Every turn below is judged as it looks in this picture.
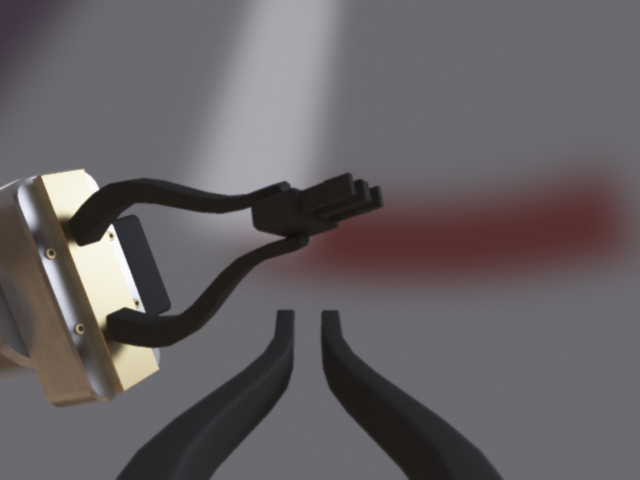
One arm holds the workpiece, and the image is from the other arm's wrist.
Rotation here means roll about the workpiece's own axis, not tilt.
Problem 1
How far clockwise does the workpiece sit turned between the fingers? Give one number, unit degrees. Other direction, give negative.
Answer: +22
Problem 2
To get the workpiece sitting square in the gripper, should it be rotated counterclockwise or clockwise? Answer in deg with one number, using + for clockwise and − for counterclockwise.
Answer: -22
